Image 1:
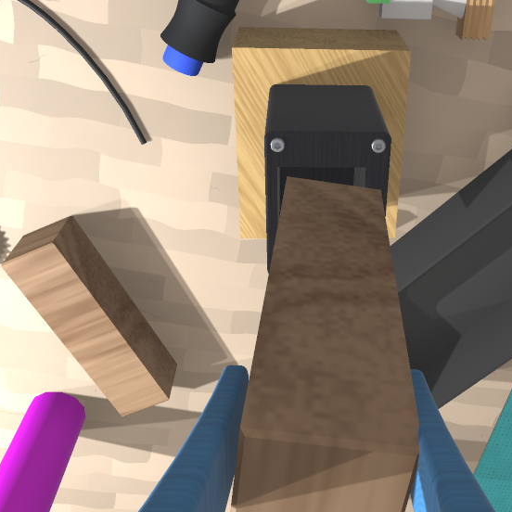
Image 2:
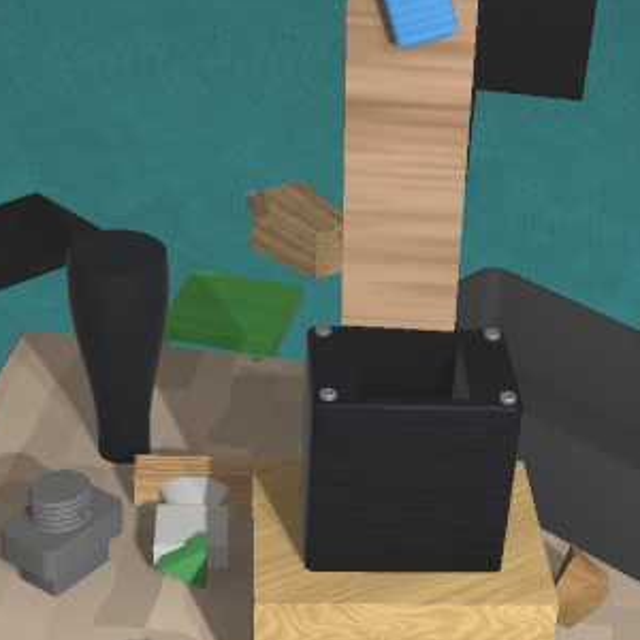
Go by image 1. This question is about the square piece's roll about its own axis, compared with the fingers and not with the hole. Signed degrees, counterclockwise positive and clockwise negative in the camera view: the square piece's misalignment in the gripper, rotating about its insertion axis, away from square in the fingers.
-7.1°

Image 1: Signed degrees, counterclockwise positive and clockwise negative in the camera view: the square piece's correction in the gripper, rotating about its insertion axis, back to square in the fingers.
7.1°

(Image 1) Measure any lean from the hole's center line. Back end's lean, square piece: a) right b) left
b

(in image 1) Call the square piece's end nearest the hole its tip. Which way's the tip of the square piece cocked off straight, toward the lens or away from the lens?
Away

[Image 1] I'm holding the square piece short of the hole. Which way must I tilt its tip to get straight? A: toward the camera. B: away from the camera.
A

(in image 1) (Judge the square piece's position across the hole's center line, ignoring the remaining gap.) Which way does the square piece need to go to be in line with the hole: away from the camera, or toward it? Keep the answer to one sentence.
It needs to go away from the camera.

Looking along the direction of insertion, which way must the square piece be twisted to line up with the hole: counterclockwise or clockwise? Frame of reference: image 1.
counterclockwise

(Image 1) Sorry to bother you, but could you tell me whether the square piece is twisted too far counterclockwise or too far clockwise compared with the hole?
Clockwise

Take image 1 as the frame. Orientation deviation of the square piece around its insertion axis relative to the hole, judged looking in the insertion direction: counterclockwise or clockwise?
clockwise

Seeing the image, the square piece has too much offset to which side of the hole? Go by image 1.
The right
